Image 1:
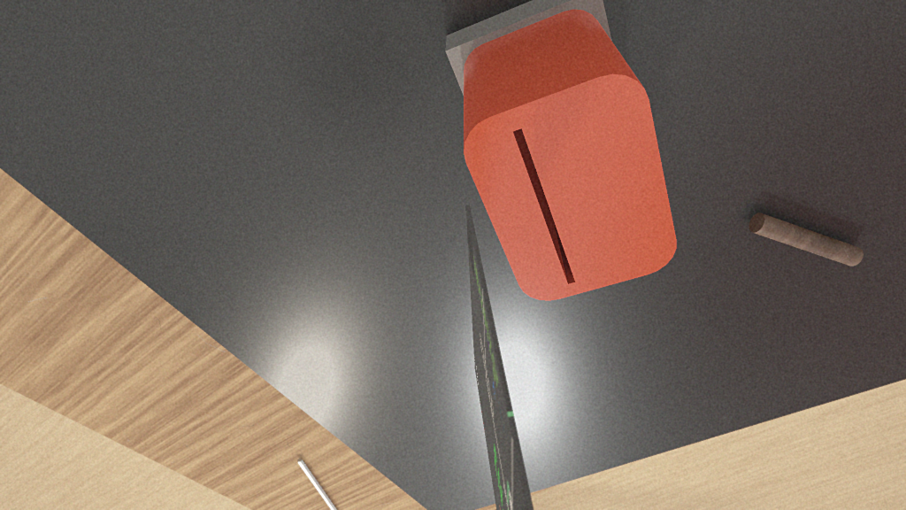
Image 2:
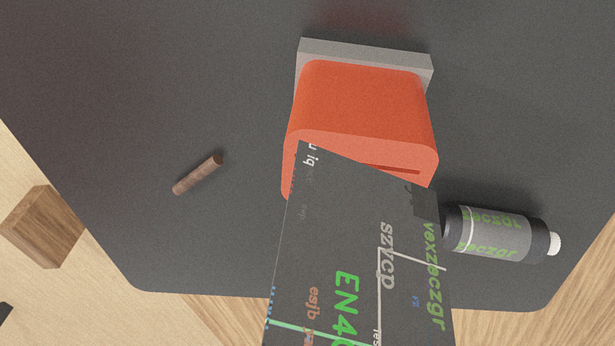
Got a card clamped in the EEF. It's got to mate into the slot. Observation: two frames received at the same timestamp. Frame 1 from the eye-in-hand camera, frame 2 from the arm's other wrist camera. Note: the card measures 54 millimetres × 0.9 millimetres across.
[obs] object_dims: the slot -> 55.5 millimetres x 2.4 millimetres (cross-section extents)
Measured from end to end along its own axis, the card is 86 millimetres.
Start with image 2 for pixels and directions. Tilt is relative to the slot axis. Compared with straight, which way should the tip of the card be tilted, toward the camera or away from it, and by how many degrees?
Away from the camera, 6°
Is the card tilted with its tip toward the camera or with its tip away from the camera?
It's tilted 6° with its tip toward the camera.
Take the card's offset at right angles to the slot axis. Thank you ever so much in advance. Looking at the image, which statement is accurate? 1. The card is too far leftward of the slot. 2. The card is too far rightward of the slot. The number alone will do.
2
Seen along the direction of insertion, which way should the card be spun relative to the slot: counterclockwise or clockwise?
It should be spun counterclockwise.
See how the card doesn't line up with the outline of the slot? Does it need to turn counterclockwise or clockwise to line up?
counterclockwise
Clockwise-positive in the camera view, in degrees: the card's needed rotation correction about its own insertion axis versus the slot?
-18°
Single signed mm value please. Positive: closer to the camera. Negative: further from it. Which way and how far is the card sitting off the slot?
22.4
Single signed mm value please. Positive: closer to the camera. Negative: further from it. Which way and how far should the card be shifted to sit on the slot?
-22.4
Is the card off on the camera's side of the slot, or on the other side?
the camera's side
